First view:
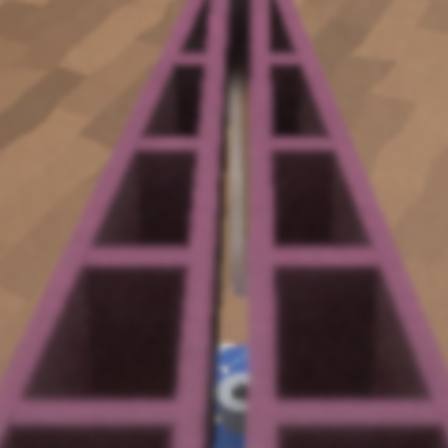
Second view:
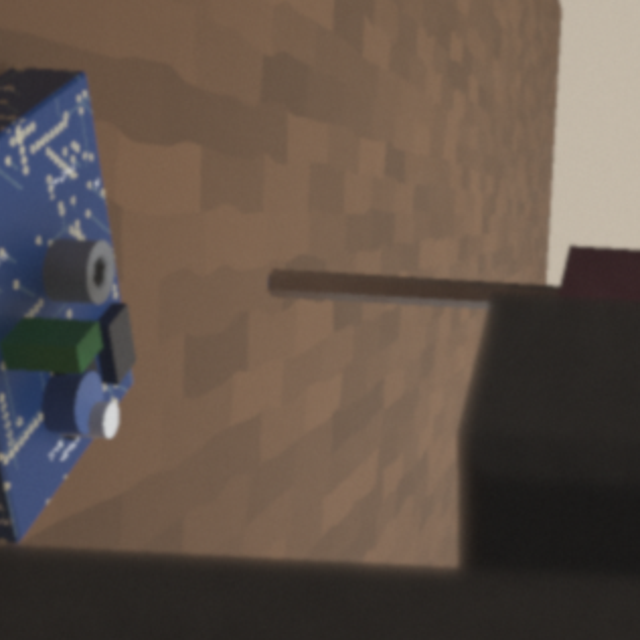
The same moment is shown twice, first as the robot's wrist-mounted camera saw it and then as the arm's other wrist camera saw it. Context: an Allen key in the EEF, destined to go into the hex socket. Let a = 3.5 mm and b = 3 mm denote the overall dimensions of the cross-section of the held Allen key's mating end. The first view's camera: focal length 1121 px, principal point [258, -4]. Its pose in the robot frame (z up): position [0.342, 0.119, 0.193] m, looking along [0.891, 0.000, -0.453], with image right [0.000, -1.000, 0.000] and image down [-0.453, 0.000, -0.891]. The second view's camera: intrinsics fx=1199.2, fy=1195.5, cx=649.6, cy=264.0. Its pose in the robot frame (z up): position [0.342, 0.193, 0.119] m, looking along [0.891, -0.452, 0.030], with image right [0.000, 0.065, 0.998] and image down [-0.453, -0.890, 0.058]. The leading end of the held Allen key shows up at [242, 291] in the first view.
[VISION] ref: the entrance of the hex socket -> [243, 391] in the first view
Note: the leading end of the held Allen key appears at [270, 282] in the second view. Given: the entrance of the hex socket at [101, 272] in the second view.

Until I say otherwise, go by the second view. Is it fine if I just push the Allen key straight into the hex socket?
Yes. It's lined up and straight, so push it straight in.
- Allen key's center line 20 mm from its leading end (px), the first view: [242, 182]
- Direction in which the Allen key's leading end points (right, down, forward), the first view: [0.00, 0.89, 0.45]
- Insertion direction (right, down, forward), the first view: [0.00, 0.89, 0.45]
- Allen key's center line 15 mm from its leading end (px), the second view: [394, 289]
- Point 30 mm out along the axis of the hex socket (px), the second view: [349, 286]
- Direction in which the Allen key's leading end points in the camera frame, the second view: [-1.00, -0.06, -0.03]
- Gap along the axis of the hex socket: 20 mm
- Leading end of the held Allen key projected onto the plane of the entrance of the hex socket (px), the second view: [101, 272]
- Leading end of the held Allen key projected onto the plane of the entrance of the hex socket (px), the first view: [243, 391]
